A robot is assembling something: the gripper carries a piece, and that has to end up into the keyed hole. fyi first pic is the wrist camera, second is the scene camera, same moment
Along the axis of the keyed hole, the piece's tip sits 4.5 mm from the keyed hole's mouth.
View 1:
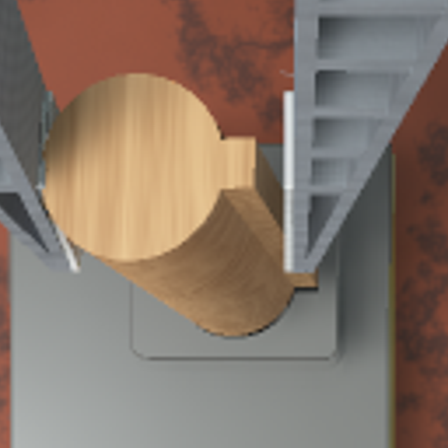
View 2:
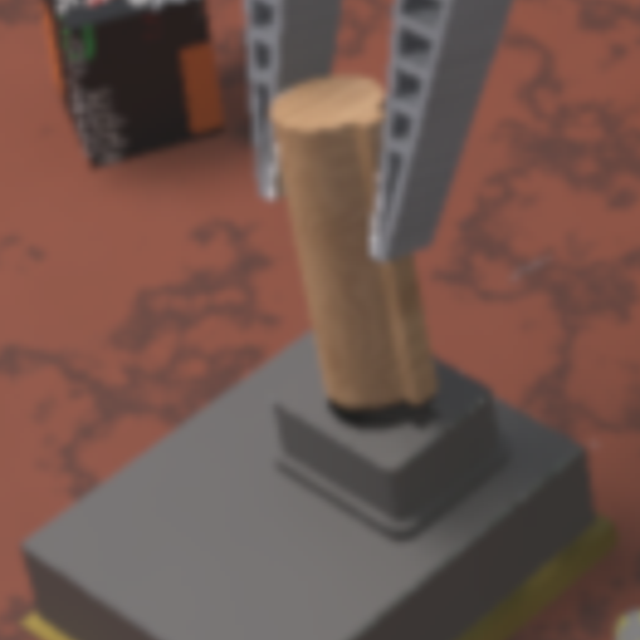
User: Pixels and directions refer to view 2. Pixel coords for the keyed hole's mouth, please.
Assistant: (381, 393)
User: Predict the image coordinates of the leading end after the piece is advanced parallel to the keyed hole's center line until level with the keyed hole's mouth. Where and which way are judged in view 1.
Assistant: (234, 274)
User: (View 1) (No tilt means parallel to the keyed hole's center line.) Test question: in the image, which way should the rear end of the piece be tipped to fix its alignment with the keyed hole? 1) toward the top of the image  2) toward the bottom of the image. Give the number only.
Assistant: 2
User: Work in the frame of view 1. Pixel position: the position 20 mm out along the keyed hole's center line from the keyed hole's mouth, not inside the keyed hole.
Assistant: (229, 262)
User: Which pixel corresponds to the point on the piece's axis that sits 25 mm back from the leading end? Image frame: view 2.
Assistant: (359, 273)
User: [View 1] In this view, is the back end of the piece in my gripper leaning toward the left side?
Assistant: Yes
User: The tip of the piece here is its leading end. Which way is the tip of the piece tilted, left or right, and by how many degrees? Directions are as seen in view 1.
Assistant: Right, 8 degrees
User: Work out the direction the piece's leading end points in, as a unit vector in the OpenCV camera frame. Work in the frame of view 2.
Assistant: [0.13, 0.91, 0.40]
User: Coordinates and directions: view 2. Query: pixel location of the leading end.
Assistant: (378, 376)
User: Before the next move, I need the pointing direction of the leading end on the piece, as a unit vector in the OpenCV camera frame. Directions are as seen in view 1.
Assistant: [0.15, 0.06, 0.99]
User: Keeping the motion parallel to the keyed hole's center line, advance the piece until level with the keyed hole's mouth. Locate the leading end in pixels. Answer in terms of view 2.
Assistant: (381, 393)
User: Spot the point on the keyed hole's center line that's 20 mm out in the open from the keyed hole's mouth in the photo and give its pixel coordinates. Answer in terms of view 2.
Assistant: (369, 320)
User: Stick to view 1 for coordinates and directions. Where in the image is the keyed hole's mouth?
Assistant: (234, 274)
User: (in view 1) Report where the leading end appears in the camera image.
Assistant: (233, 272)
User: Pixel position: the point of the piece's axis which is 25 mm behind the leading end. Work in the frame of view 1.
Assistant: (202, 240)
